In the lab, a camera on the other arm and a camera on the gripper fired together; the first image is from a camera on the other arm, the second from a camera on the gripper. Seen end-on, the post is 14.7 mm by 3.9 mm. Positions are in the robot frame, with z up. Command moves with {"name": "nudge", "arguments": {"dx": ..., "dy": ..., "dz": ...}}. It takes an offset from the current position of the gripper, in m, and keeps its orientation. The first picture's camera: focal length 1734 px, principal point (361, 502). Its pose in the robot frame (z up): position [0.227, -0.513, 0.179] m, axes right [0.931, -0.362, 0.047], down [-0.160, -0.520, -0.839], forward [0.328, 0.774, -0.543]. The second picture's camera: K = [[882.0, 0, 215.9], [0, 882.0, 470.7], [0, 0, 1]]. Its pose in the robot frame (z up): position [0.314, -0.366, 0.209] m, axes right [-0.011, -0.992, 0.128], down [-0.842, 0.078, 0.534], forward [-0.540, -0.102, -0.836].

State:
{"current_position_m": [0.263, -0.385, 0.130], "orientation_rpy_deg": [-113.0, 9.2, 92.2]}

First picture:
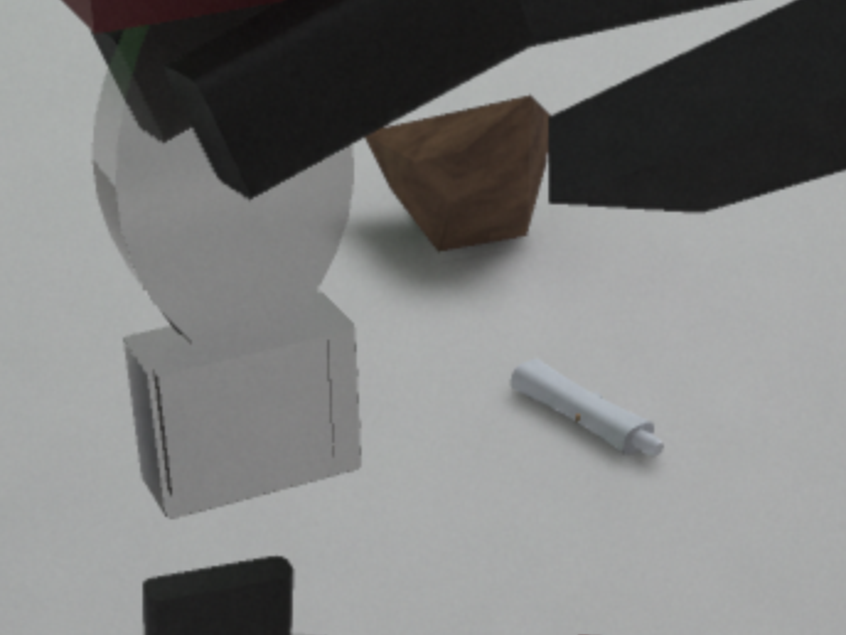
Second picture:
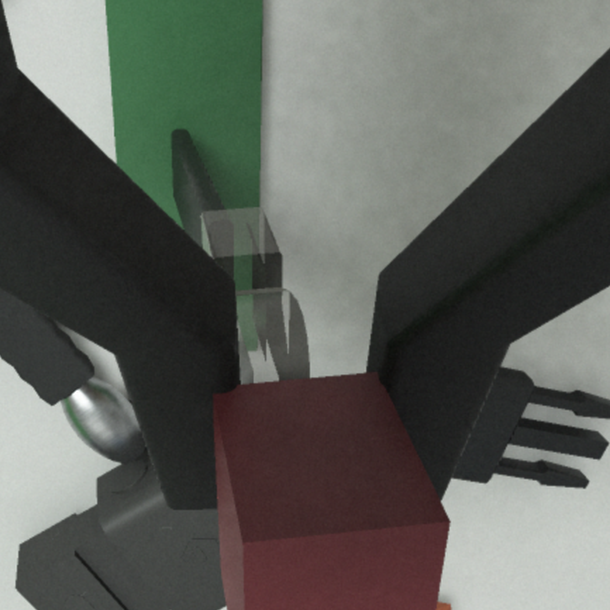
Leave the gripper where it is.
{"name": "nudge", "arguments": {"dx": 0.000, "dy": 0.000, "dz": 0.000}}
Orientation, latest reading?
[-113.0, 9.2, 92.2]
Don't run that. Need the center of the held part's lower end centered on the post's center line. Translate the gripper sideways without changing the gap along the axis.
{"name": "nudge", "arguments": {"dx": -0.003, "dy": 0.000, "dz": 0.000}}
